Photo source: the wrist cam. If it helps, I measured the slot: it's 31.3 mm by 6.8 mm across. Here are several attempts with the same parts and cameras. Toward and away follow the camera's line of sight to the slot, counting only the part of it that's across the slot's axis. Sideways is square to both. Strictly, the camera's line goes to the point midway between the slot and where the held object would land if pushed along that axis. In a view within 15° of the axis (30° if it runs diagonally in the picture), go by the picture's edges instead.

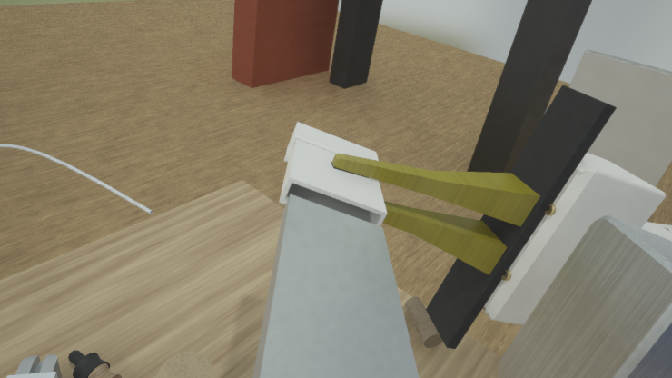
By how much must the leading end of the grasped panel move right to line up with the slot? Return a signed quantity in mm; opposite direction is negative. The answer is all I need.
0
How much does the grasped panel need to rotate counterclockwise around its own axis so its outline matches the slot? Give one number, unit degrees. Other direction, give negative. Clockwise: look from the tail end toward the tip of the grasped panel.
0
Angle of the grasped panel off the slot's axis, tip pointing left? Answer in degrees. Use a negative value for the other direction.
0

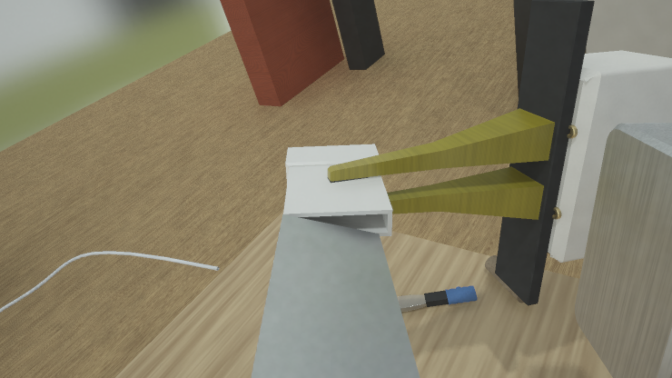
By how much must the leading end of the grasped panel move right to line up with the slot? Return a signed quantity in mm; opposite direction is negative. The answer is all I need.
3
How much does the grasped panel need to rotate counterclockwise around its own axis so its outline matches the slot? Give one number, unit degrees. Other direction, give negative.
15
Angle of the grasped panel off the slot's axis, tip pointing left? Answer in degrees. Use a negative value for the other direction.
0

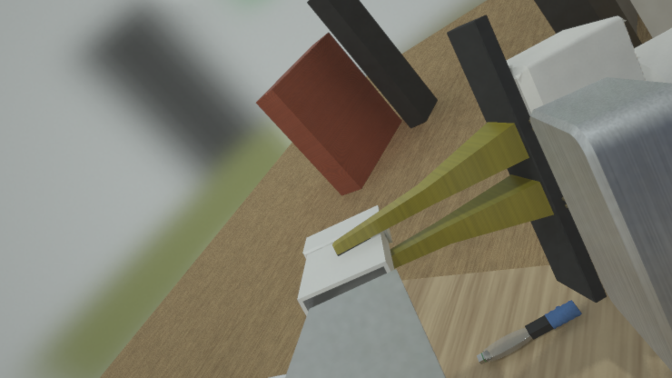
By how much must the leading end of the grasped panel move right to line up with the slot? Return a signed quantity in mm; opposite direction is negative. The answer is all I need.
-3
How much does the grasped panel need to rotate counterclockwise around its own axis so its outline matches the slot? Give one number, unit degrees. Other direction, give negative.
1
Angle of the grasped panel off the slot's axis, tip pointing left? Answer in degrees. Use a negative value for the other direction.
-1

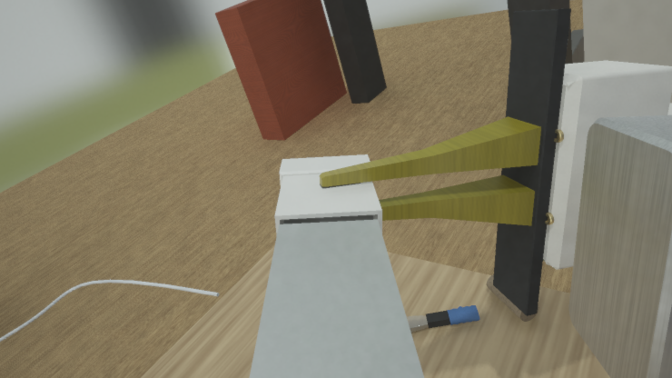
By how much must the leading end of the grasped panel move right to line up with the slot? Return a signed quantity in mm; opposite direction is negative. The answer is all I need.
0
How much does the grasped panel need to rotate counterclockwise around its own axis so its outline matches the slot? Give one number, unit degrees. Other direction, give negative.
0
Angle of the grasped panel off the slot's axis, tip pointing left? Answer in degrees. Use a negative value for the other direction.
0

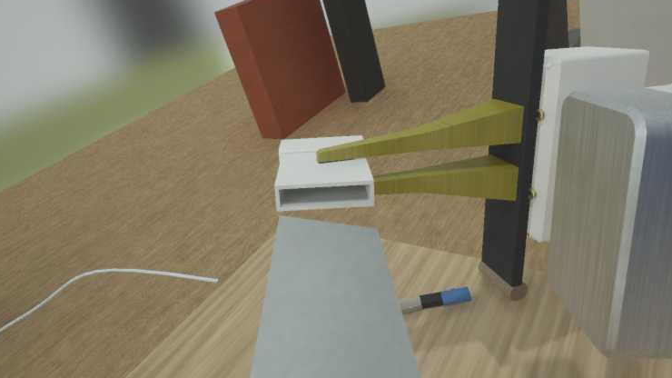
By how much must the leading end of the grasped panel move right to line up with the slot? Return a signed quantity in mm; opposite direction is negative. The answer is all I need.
0
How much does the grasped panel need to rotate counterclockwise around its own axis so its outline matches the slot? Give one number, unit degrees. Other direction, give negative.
12
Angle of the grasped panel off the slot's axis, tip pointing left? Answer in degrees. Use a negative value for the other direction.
0

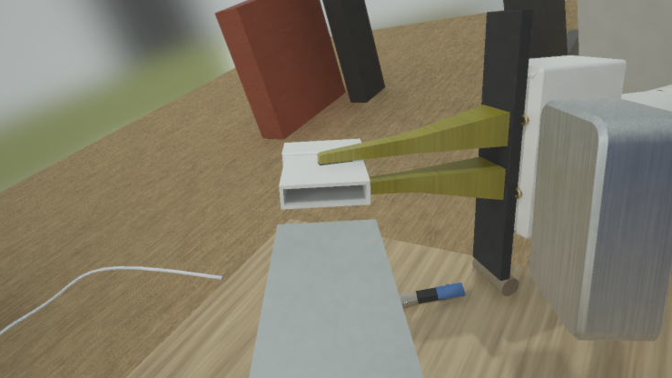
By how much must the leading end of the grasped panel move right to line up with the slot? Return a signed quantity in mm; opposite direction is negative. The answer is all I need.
0
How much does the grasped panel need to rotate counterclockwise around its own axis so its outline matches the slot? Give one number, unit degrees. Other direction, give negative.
0
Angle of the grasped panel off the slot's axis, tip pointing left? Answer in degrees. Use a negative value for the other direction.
0

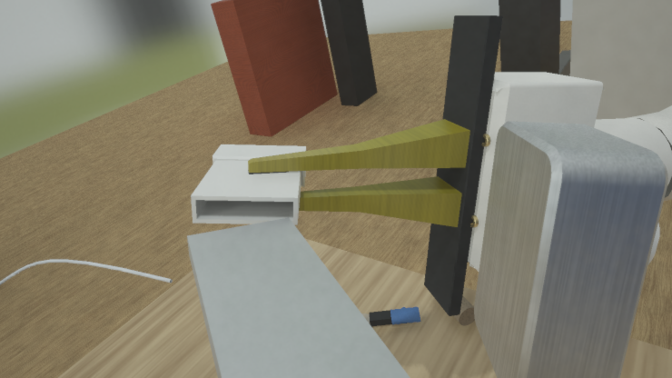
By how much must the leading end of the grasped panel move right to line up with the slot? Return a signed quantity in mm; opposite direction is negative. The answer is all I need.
-1
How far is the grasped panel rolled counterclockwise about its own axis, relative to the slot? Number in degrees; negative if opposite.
2
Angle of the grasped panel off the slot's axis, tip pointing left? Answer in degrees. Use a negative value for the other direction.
21

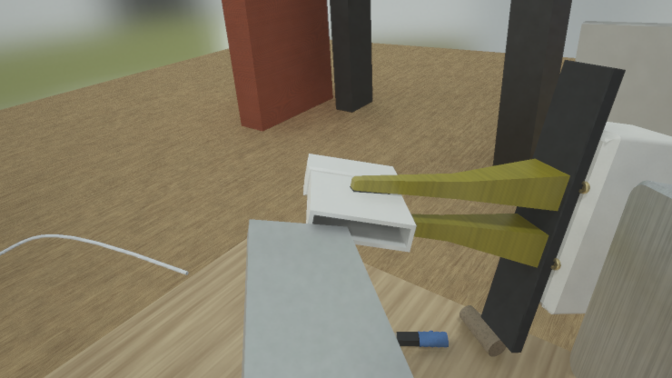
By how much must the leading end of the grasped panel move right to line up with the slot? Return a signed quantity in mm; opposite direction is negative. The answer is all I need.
20
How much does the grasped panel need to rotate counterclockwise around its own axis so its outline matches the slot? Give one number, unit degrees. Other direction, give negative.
-1
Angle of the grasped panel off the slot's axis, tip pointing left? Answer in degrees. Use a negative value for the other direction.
7
